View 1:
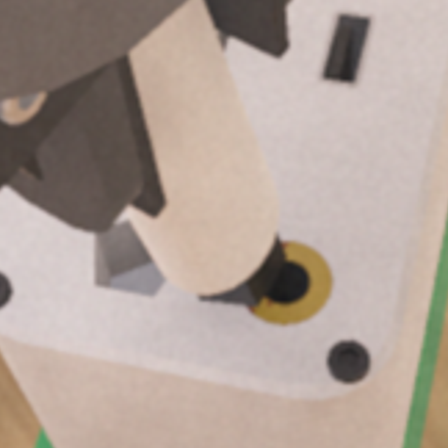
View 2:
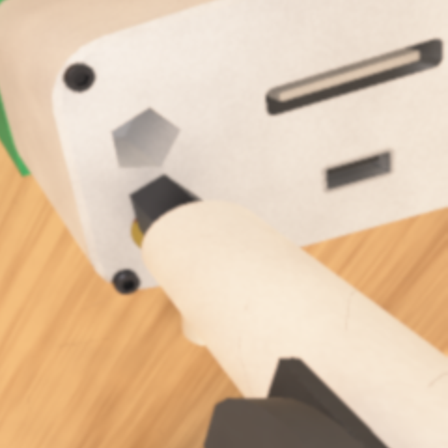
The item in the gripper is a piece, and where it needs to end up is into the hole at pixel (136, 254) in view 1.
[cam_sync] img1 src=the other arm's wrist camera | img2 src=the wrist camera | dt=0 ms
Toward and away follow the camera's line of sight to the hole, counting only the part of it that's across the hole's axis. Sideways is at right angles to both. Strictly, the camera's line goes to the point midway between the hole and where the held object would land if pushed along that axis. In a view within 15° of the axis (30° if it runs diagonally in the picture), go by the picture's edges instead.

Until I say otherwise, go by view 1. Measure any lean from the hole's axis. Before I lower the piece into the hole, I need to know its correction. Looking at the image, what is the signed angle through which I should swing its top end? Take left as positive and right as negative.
-7°
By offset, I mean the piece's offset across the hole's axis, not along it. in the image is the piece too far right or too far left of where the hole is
too far right
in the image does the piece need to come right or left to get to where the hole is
left
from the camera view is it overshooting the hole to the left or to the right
to the right
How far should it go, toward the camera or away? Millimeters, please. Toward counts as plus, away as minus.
-6 mm
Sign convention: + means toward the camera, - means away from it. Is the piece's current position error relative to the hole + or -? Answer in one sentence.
The error is +.
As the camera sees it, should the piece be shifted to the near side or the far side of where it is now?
the far side
